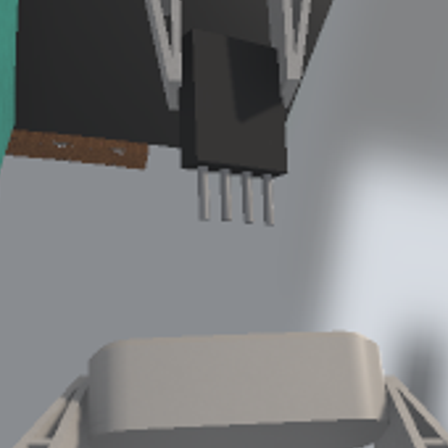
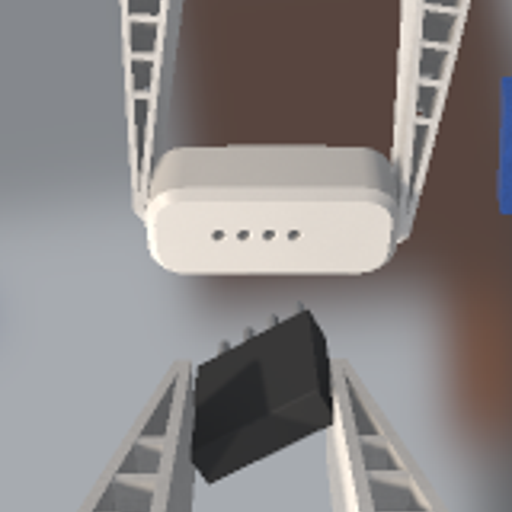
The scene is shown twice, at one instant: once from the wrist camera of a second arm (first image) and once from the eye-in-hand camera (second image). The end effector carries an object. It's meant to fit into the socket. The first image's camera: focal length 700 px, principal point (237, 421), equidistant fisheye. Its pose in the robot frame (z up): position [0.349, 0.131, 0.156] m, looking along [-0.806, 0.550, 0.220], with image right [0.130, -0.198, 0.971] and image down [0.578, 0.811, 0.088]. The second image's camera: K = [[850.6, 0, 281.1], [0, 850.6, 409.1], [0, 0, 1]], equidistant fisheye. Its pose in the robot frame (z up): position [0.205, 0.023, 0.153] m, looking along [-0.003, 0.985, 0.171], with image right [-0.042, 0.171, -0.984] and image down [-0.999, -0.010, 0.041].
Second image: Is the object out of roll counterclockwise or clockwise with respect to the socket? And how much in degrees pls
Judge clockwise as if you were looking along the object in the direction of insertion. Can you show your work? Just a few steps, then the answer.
Across its tip, its midline runs from (220, 347) to (302, 303)
Matched to the socket, that would run from (213, 326) to (308, 325)
So it's rolled about 30° counterclockwise
Answer: counterclockwise, 30°
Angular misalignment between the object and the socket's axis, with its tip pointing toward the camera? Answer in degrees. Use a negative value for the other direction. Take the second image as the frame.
-22
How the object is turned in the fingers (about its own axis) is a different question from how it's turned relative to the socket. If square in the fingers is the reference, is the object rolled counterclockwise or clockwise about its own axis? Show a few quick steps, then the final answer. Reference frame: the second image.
Across its tip, its midline runs from (220, 347) to (302, 303)
Square in the fingers, that would run from (213, 326) to (308, 325)
So it's rolled about 30° counterclockwise
Answer: counterclockwise
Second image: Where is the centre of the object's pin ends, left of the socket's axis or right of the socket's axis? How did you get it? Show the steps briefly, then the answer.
Tip at (260, 325), socket at (256, 235)
Gap along the axis ≈ 27.0 mm
Pushed straight in, it lands at (260, 228)
Its miss has a component of 3.9 px right
Scale that way ≈ 4.96 px/mm
Offset = 3.9 / 4.96 = 0.8 mm
Answer: right
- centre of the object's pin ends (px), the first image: (238, 221)
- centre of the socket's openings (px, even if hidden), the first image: (252, 353)
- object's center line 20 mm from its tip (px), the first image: (233, 124)
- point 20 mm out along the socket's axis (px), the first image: (244, 257)
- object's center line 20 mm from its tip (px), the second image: (261, 377)
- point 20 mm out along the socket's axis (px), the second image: (256, 305)
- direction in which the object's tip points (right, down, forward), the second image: [-0.02, -0.50, 0.87]
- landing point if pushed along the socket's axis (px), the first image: (248, 349)
